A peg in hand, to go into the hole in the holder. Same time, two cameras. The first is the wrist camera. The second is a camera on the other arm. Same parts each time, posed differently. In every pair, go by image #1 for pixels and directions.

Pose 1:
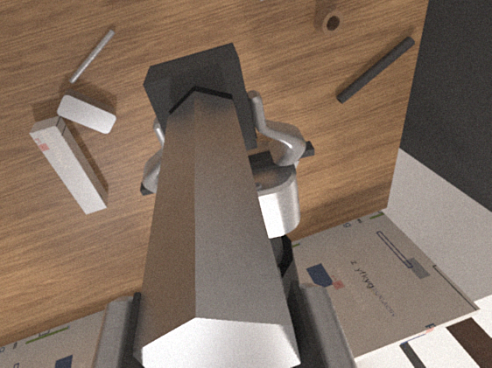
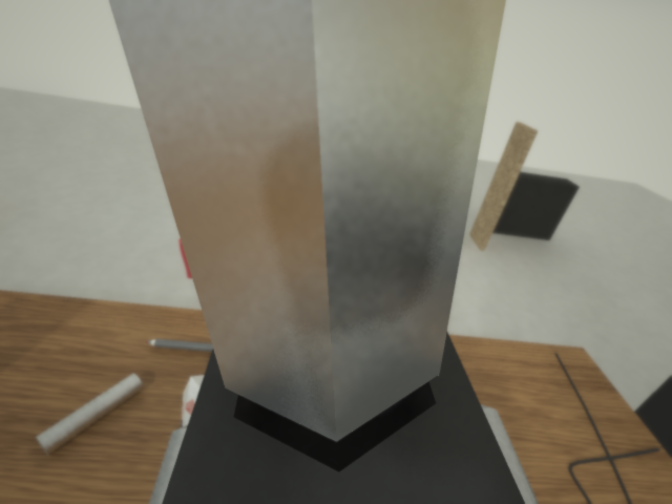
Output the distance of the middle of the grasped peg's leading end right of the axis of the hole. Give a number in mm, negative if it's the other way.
-0.1
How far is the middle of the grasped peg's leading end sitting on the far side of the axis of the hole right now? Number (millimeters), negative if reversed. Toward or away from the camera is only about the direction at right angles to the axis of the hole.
0.0

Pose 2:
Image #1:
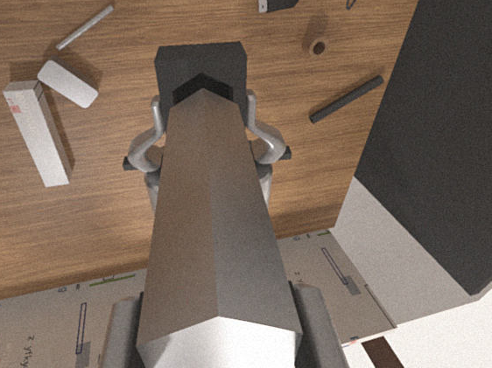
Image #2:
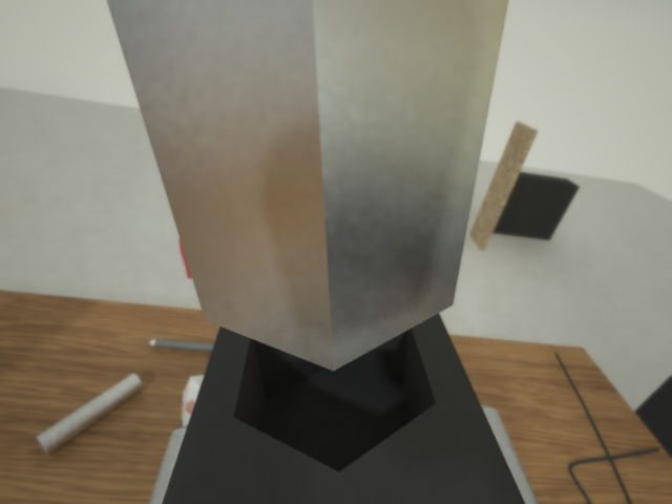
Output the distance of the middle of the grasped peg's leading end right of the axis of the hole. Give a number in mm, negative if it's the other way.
0.0
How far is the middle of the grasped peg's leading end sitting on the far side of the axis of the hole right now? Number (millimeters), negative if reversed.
0.0

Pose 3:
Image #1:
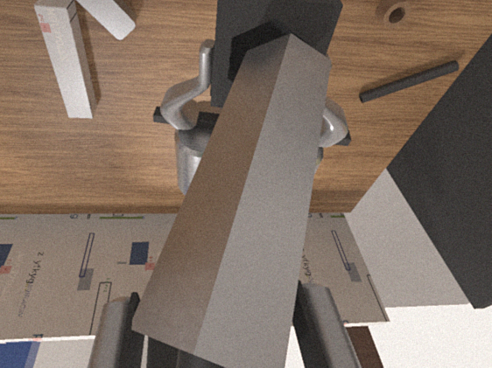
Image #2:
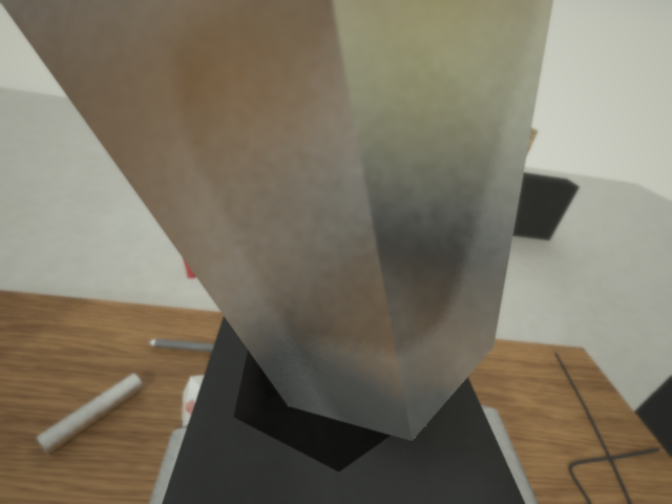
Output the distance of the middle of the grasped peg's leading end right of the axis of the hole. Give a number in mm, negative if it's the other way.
6.6
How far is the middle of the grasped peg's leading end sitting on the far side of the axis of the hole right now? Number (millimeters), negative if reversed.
1.9

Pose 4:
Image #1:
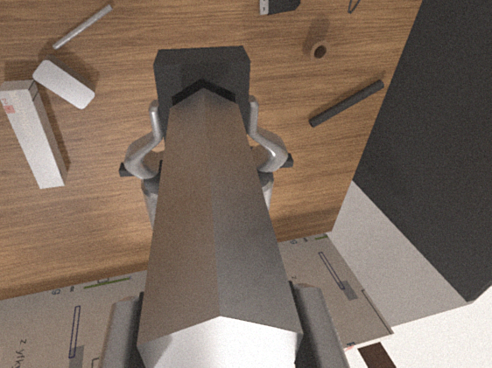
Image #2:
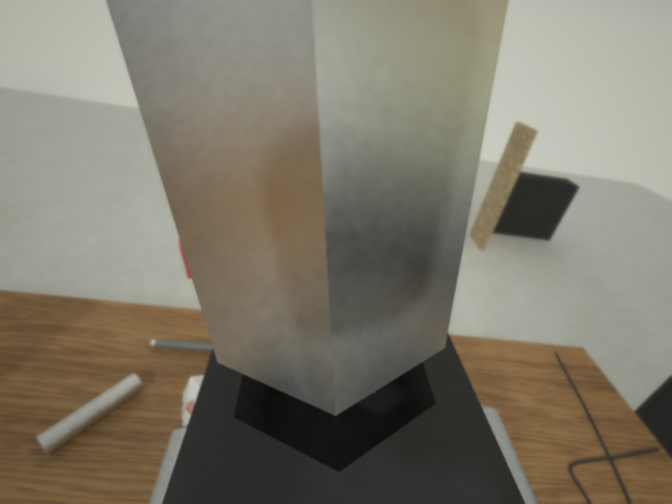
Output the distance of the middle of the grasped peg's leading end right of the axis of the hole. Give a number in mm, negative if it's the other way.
0.0
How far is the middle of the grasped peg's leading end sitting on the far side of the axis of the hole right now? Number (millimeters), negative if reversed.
0.0

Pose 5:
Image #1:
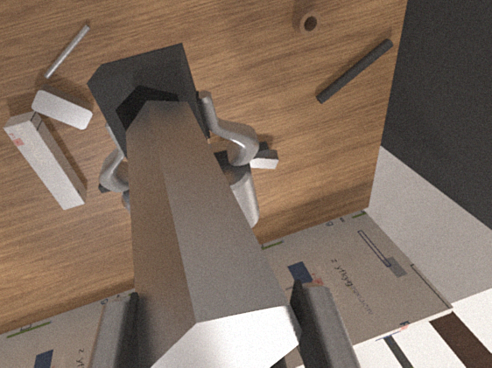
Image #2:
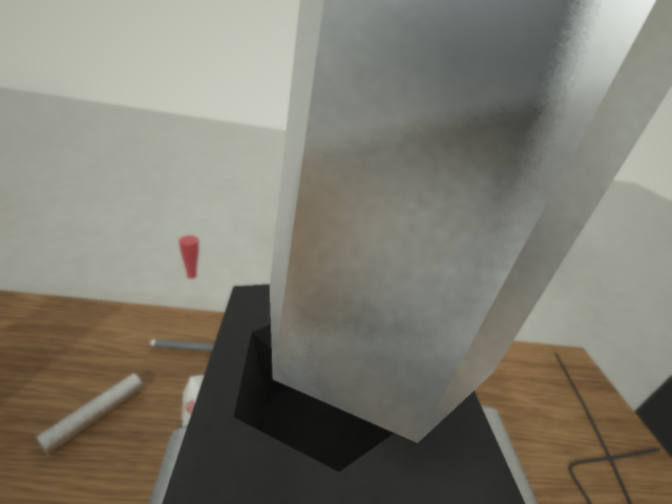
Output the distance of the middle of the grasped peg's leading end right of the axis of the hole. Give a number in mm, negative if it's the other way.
7.0
